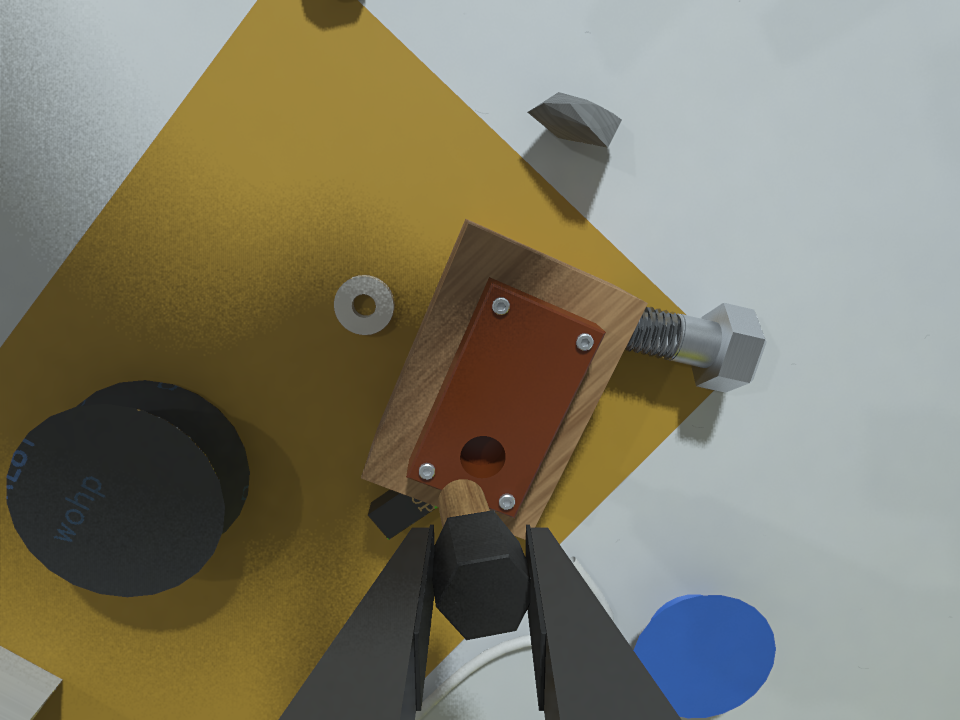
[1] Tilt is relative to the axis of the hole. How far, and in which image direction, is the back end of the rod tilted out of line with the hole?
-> 6° to the right

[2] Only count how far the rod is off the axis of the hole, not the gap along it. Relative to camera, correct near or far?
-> Far

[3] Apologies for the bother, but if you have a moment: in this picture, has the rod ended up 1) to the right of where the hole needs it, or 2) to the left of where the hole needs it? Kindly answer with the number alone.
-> 2
